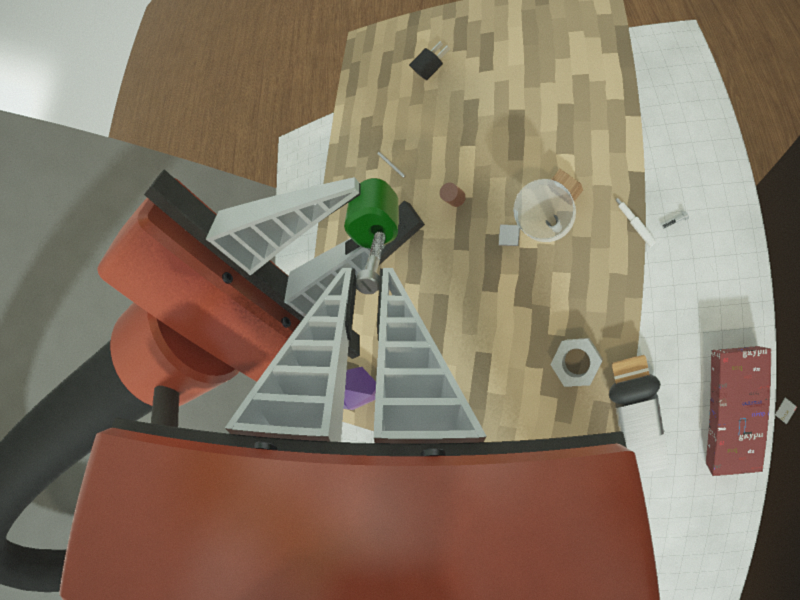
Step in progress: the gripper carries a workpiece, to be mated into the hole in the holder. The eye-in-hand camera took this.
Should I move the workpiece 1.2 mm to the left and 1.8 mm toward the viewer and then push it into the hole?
No. Tilt the workpiece's back end 7° to the right and 3° away from the viewer, pivoting on its tip. Then make that move, and push it straight in.
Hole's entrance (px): (377, 231)
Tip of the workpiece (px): (380, 236)
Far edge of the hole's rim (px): (376, 236)
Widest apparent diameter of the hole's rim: 13 px
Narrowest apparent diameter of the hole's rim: 10 px
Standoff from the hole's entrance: 0.4 mm
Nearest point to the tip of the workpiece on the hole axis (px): (377, 232)
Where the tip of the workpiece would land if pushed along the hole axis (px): (380, 235)
